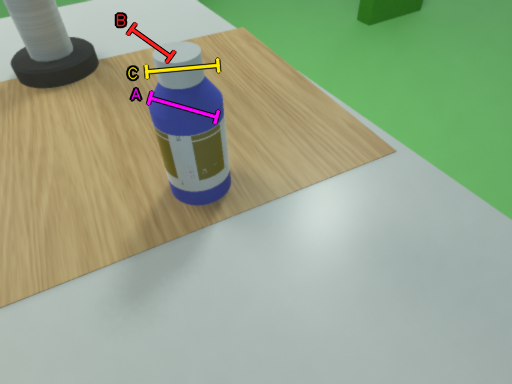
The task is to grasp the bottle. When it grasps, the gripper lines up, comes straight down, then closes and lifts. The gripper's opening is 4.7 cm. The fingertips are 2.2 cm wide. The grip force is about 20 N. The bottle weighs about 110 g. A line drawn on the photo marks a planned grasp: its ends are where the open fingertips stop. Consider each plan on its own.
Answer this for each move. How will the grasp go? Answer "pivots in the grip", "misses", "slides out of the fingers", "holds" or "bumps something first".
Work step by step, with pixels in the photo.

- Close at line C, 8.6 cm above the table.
Open fingertips: (146, 71) and (218, 65)
Way in: clear.
The fingers overlap it by 2.1 cm from their tips.
They meet a corner or a slope.
That's too steep for friction to hold.
Answer: slides out of the fingers

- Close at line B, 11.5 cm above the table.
Open fingertips: (131, 29) and (170, 56)
Way in: clear.
Between the pads: nothing. They close 0.9 cm short of it.
Answer: misses
